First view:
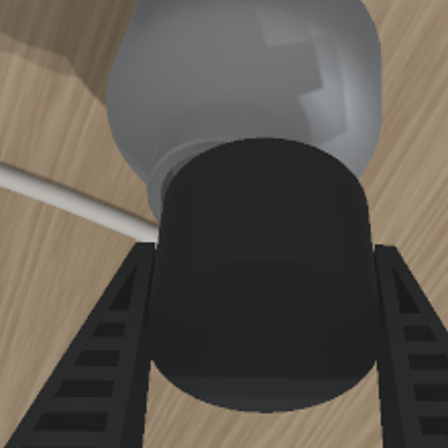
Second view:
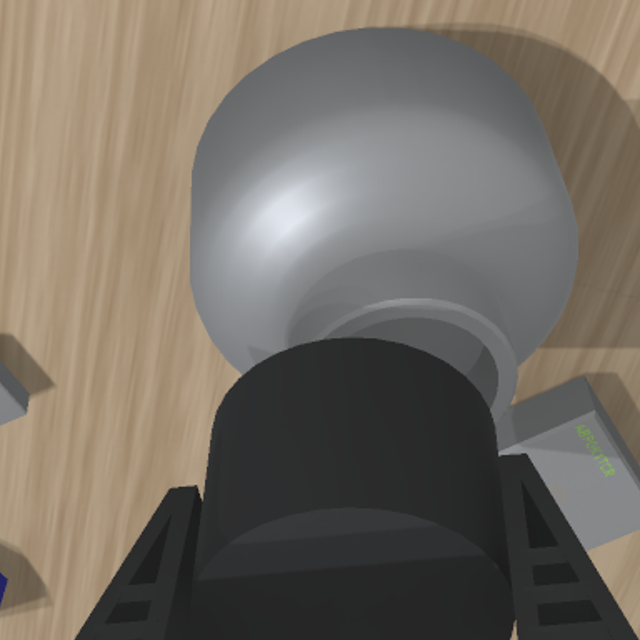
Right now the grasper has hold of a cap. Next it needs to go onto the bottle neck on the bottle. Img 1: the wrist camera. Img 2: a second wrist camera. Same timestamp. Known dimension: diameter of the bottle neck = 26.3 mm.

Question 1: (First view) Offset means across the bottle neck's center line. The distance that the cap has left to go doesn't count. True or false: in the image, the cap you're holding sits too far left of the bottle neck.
False
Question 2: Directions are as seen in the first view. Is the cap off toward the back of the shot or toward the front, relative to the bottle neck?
Toward the front
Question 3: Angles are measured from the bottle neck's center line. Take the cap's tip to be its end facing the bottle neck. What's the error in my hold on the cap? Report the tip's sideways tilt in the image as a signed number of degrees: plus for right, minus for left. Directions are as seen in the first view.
-5°
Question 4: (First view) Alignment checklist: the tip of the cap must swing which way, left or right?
right
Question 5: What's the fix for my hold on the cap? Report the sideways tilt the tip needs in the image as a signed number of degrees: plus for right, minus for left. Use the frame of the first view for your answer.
5°
